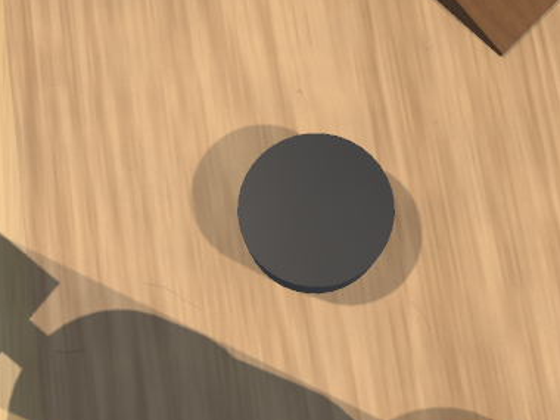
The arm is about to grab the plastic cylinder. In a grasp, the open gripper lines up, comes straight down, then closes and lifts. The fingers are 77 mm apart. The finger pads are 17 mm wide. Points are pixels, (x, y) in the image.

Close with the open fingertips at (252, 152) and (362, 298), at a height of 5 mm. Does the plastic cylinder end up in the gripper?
Yes
